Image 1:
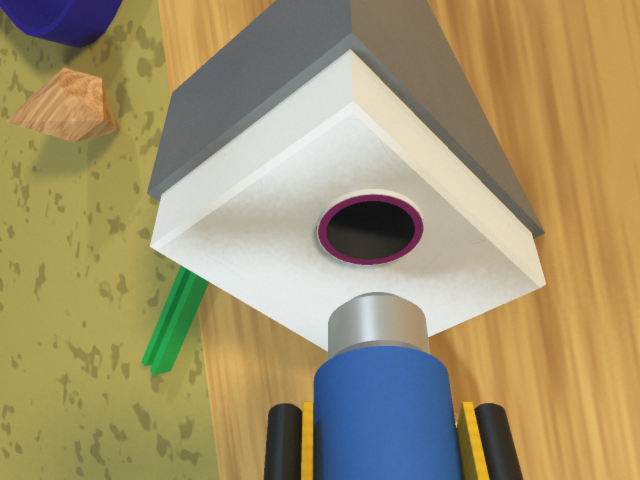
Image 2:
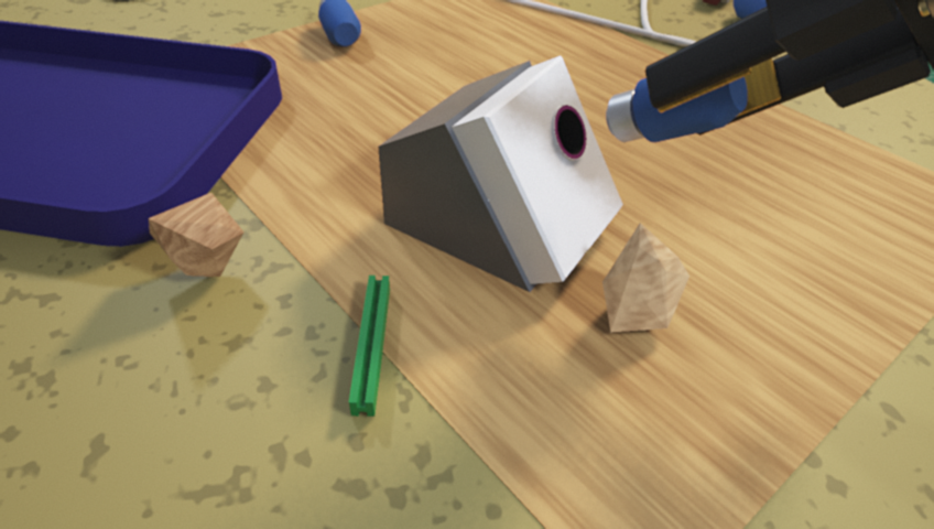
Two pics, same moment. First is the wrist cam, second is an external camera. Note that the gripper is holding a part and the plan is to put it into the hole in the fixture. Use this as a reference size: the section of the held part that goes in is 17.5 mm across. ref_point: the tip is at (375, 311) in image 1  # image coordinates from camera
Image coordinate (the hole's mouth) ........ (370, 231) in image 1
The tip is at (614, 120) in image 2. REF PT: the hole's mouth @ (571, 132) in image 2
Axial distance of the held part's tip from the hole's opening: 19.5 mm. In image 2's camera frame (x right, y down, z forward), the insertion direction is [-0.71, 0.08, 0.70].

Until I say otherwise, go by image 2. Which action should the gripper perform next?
It's lined up and straight, so slide it straight in.
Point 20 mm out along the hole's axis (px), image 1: (376, 314)
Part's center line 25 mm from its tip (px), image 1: (384, 444)
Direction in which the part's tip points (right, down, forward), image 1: [0.00, -0.76, 0.65]
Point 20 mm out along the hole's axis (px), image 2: (616, 119)
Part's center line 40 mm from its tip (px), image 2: (723, 91)
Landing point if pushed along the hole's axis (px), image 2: (571, 132)
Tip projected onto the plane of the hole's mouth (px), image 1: (370, 231)
